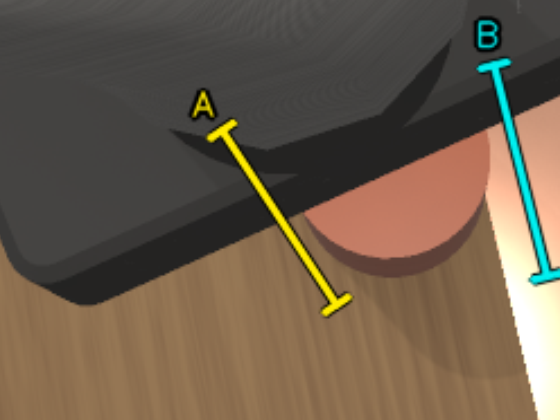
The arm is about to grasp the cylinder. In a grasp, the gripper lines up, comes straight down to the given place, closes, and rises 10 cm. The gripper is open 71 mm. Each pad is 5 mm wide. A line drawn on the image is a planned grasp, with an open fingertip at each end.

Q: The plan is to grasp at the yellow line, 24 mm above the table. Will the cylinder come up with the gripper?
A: No.
